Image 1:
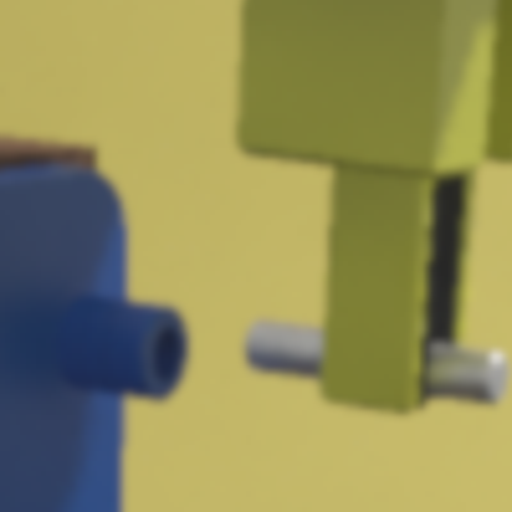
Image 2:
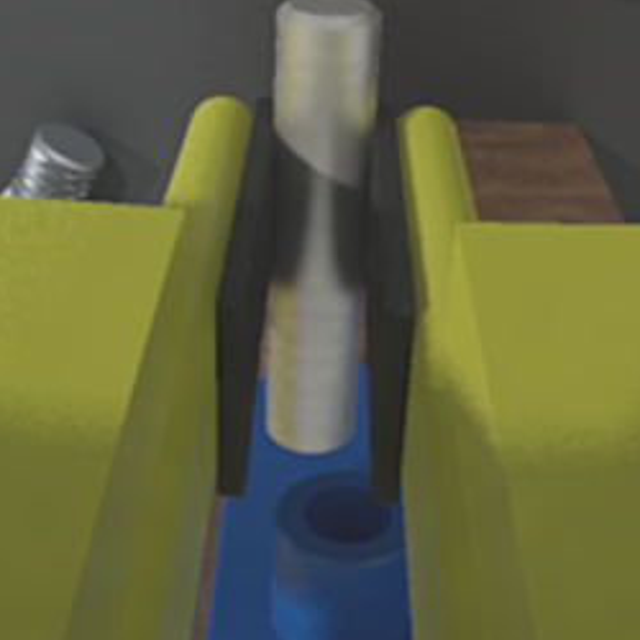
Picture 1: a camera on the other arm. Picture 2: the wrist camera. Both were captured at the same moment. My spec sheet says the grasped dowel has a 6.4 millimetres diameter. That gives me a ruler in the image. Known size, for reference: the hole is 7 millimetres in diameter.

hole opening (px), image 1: [167, 354]
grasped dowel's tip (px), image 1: [253, 344]
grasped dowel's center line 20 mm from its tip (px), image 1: [403, 365]
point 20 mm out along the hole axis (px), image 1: [314, 375]
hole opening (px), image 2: [347, 514]
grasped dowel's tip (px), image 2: [310, 431]
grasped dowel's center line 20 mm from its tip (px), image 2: [321, 188]
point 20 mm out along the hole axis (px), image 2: [361, 305]
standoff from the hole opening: 10.1 mm
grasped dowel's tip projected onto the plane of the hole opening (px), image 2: [306, 529]
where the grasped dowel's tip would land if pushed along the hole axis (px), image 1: [180, 334]

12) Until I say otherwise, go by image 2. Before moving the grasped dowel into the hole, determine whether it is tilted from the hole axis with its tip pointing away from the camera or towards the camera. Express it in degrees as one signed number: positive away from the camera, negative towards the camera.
0.0

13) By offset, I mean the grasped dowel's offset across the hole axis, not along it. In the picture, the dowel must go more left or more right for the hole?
More right

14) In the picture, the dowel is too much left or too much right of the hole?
Too much left

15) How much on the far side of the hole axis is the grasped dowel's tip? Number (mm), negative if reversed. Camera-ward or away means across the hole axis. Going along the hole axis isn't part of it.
-2.1

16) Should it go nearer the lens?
No
